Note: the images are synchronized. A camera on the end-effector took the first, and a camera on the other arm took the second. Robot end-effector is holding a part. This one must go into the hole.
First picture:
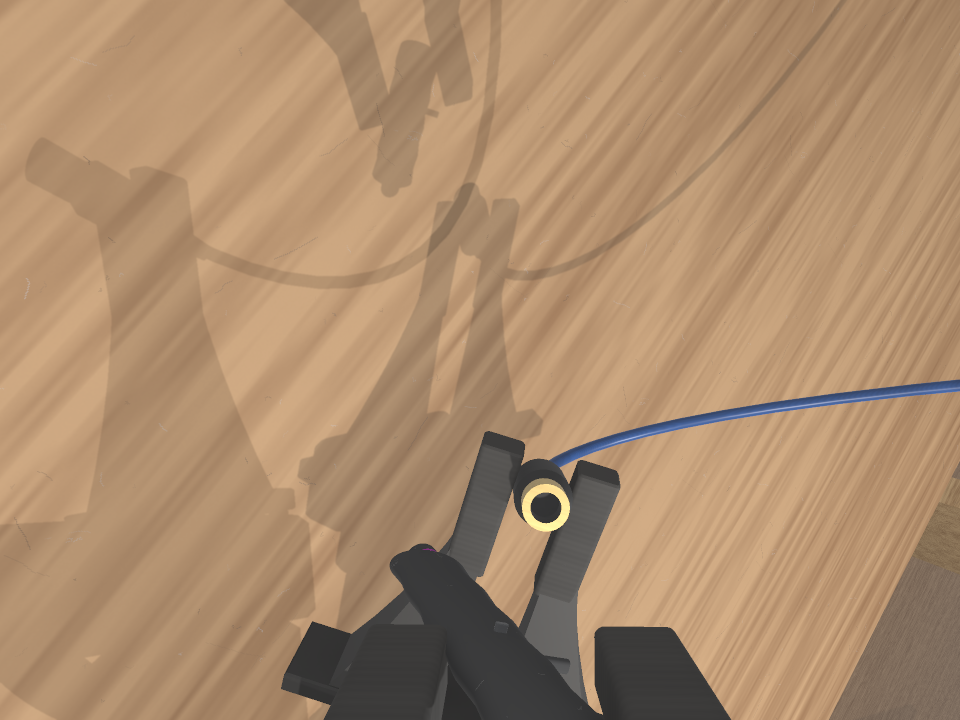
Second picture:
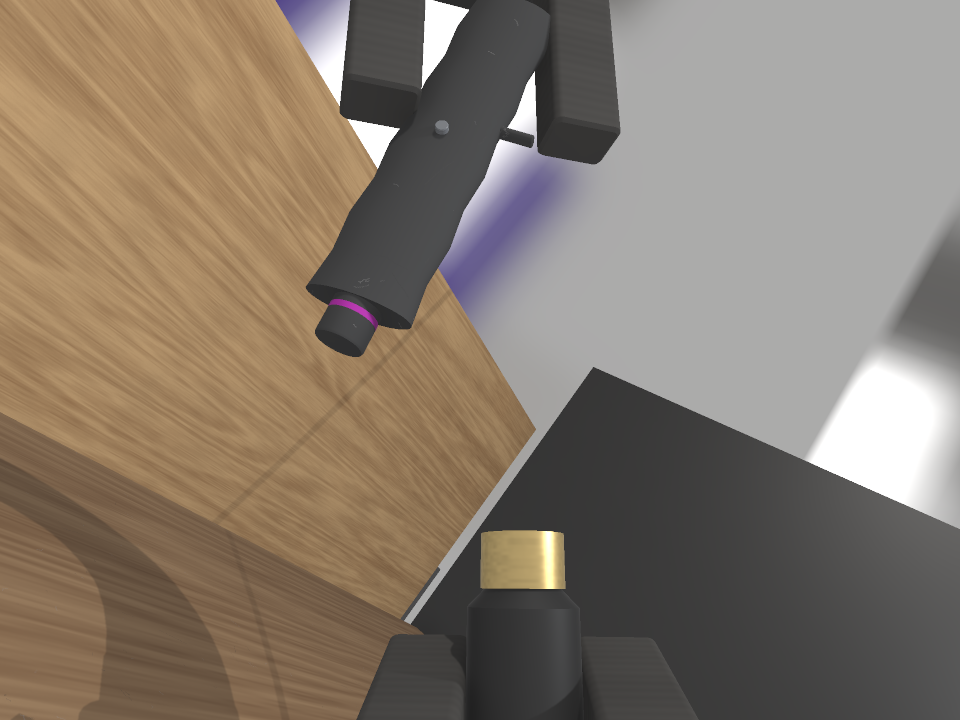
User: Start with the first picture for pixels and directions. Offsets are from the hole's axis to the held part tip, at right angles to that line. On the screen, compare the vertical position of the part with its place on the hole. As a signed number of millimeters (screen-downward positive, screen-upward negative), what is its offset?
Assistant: +4 mm
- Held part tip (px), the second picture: (338, 343)

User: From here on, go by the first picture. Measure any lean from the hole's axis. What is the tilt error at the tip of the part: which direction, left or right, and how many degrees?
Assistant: Left, 21°
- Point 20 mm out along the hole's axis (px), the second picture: (520, 372)
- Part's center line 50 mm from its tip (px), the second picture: (497, 47)
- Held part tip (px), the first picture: (420, 559)

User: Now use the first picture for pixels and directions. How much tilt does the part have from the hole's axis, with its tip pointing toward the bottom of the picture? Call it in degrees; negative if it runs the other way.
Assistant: -1
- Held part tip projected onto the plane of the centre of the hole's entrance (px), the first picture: (432, 528)
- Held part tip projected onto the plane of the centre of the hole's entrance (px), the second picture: (322, 523)
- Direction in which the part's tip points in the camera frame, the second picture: [-0.37, 0.85, -0.38]
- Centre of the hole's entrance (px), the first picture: (545, 507)
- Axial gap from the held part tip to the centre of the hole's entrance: 20 mm
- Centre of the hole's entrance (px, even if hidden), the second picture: (522, 533)

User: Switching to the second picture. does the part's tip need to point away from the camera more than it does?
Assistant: yes
